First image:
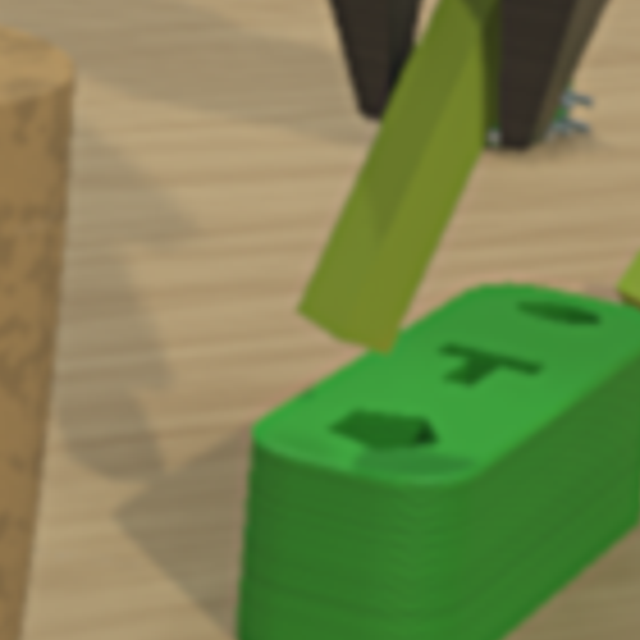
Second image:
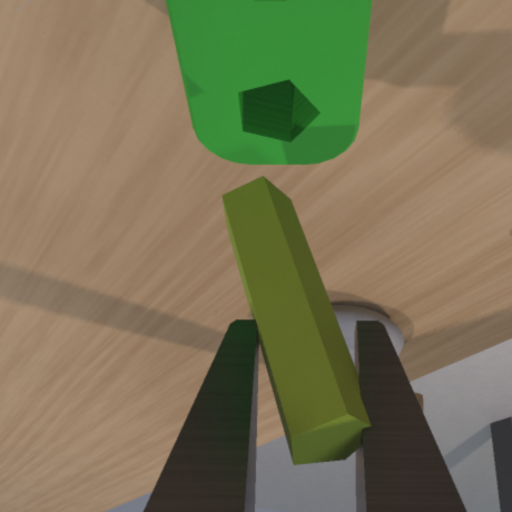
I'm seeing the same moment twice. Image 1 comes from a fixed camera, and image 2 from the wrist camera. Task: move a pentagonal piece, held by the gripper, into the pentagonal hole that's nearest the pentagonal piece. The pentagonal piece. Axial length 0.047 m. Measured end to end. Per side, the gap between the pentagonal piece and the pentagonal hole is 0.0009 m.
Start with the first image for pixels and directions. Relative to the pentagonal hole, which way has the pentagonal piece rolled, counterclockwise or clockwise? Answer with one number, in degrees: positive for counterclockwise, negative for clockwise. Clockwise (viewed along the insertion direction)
0
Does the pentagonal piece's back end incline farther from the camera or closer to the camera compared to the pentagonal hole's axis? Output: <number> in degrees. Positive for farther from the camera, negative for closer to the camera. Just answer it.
5
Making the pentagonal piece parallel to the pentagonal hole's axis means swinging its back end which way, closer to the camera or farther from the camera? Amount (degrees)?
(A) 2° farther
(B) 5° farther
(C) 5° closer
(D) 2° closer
C
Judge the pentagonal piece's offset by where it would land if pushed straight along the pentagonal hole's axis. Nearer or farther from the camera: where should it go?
farther
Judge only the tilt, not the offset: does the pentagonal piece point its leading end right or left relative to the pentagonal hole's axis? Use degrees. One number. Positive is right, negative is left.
-19
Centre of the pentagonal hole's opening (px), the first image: (385, 430)
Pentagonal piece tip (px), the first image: (343, 329)
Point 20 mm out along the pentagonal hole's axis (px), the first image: (400, 275)
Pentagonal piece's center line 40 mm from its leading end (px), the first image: (480, 31)
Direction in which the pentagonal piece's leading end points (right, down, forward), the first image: [-0.41, 0.89, 0.17]
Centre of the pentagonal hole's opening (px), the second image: (276, 112)
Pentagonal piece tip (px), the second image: (254, 206)
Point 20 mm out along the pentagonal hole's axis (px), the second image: (272, 208)
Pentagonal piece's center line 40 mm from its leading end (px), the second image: (316, 396)
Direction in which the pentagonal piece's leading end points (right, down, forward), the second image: [-0.25, -0.77, 0.59]
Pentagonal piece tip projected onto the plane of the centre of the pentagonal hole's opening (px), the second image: (257, 142)
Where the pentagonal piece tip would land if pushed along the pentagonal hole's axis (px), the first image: (333, 440)
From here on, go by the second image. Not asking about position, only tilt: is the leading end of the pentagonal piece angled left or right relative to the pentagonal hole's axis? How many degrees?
Left, 14°
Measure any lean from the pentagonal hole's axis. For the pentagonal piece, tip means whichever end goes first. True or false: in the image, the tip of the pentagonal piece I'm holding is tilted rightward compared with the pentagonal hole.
False
